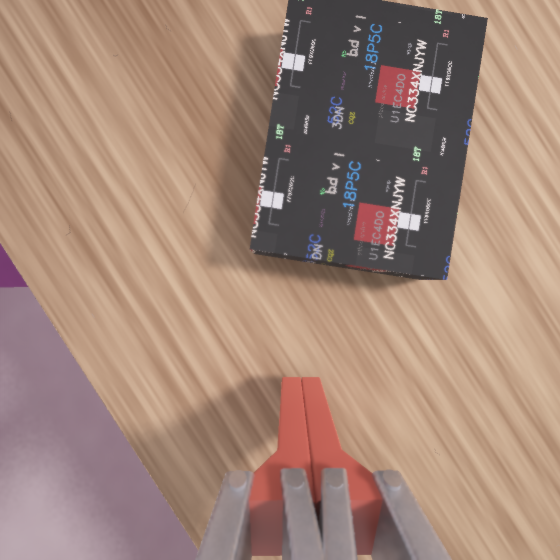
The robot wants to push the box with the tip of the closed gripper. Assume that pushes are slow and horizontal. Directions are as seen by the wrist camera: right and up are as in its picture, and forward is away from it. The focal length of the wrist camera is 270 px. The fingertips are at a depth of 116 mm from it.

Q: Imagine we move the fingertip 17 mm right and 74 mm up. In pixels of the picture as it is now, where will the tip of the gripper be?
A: [340, 226]

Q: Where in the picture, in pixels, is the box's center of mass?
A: [361, 145]

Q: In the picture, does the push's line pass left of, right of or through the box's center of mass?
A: Through it

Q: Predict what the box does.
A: It slides along with almost no turn.
